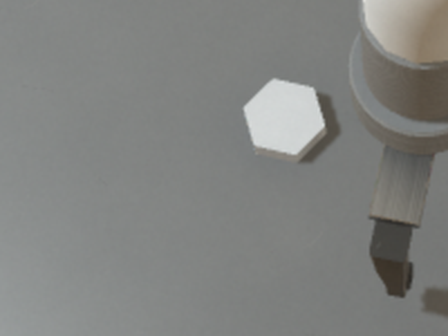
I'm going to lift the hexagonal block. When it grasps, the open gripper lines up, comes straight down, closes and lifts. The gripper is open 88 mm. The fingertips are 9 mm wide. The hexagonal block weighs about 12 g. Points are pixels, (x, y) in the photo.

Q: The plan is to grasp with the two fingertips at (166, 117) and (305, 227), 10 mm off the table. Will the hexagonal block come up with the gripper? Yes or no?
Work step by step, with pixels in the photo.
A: Way in: clear.
Between the pads: nothing. They close 11 mm to the side of it.
Answer: No
